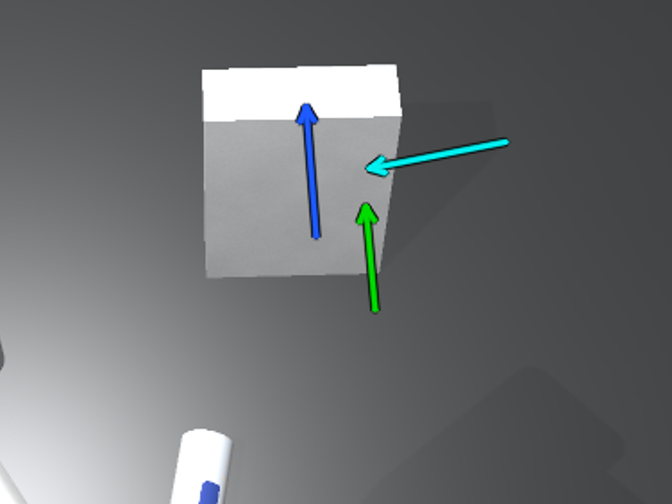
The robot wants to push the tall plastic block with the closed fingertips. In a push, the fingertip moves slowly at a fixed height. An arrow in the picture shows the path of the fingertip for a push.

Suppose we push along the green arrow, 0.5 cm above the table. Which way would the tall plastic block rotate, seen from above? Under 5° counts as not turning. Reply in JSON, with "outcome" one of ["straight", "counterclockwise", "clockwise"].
{"outcome": "counterclockwise"}

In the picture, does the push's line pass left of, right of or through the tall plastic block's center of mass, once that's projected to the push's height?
Right of it

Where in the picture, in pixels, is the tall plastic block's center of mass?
(295, 177)

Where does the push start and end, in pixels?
From (375, 309) to (365, 206)
